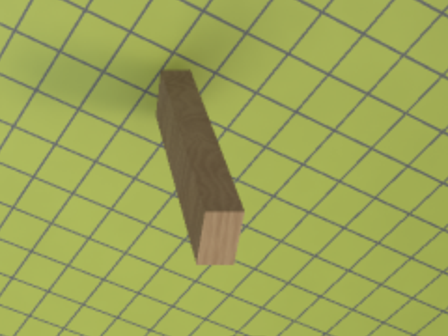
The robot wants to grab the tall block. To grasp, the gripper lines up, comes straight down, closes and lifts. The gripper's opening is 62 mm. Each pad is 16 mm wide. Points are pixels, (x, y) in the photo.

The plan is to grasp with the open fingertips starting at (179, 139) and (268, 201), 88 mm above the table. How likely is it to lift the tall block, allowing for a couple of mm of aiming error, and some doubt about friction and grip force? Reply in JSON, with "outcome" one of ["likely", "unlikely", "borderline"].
{"outcome": "borderline"}
